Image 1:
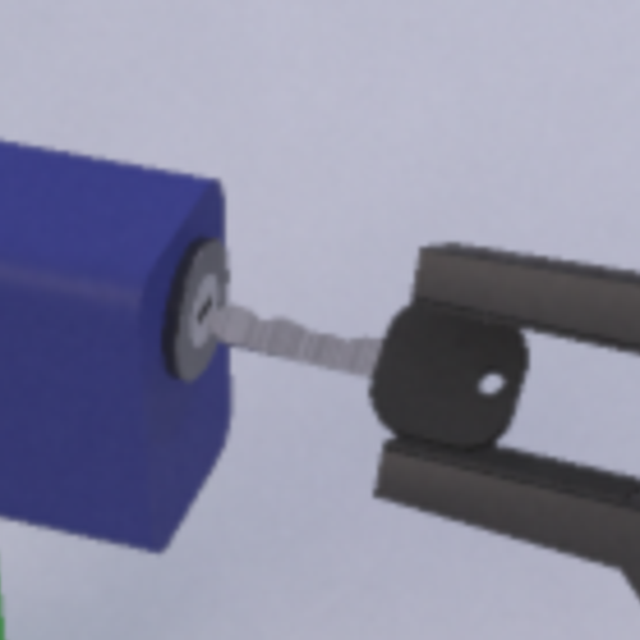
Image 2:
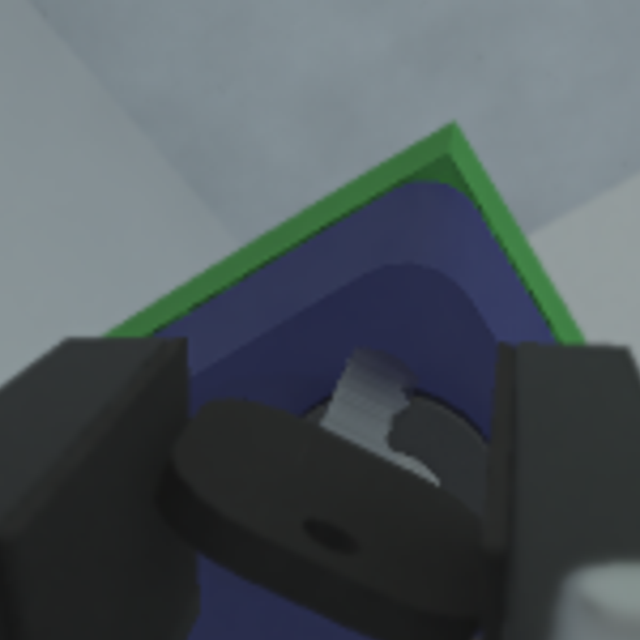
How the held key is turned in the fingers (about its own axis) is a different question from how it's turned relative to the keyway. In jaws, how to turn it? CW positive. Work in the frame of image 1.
-26°
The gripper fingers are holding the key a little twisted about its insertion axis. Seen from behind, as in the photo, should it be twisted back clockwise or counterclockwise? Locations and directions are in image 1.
Counterclockwise
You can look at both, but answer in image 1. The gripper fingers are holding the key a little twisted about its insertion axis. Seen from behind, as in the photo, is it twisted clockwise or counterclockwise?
Clockwise
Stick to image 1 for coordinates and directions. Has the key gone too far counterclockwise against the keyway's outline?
Yes
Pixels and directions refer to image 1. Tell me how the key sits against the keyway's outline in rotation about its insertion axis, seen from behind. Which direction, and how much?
Counterclockwise, 33 degrees
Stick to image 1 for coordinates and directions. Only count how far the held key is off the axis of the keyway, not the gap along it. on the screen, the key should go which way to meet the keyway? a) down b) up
b
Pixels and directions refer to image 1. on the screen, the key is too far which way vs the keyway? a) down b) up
a
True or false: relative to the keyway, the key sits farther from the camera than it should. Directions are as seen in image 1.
False
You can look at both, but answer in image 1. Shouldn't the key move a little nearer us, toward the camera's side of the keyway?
No
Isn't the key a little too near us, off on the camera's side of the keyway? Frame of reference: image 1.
Yes
